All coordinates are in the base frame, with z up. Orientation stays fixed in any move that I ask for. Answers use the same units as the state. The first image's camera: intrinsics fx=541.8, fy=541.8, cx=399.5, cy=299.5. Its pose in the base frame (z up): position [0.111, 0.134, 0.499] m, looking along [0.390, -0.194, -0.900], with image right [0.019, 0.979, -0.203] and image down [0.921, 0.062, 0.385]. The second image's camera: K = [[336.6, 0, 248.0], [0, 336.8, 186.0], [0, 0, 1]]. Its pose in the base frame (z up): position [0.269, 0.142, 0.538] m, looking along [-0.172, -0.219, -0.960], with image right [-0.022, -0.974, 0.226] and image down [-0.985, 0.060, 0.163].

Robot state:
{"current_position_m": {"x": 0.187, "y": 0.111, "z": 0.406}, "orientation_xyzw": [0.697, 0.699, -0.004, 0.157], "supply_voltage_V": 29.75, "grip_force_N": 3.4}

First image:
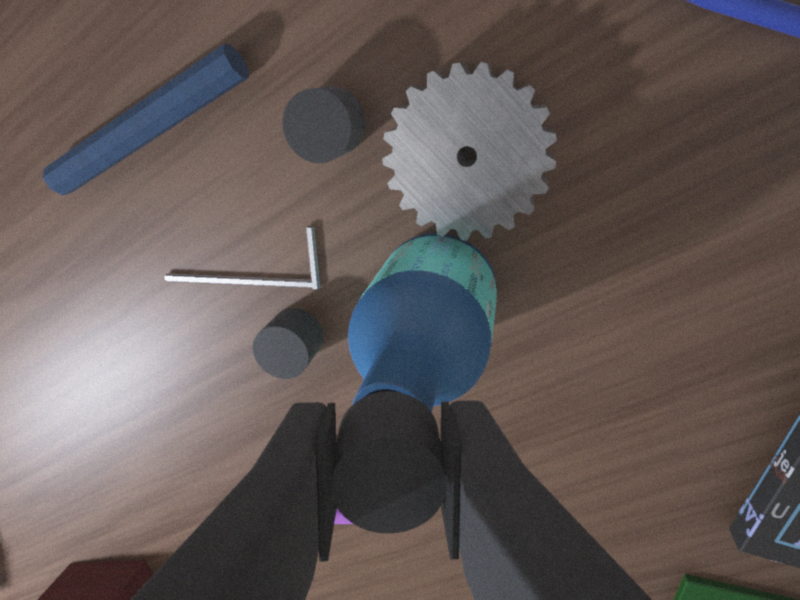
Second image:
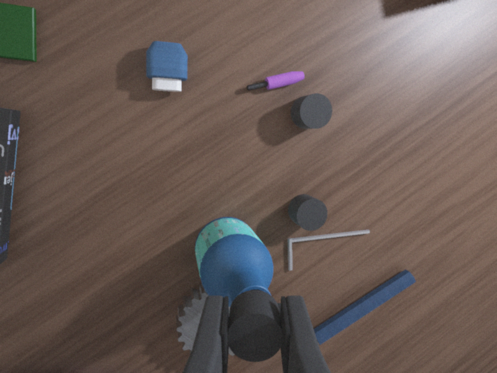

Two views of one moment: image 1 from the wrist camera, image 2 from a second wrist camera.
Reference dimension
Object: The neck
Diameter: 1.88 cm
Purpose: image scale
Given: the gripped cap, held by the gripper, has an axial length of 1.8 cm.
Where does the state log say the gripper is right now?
{"x": 0.187, "y": 0.111, "z": 0.406}
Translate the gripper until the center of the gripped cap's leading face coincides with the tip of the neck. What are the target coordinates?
{"x": 0.187, "y": 0.110, "z": 0.399}
